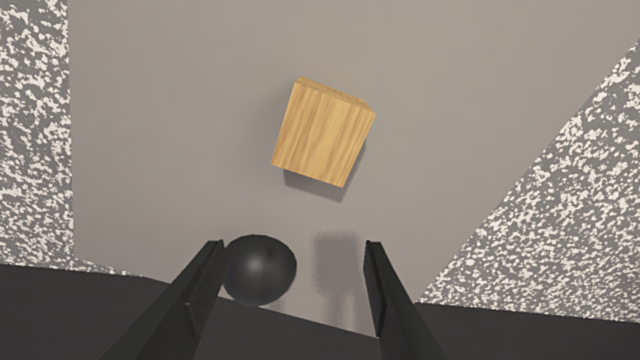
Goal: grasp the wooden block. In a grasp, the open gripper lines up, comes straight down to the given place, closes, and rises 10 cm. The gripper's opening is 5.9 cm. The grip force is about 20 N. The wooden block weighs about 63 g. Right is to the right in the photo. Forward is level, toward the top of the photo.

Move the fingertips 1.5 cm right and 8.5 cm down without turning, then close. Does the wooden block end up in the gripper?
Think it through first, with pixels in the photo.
Open fingertips: [284, 171] and [366, 172]
Their height above the table: 1.9 cm
Way in: clear.
The fingers overlap it by 2.6 cm from their tips.
They meet a corner or a slope.
That's too steep for friction to hold.
Answer: No
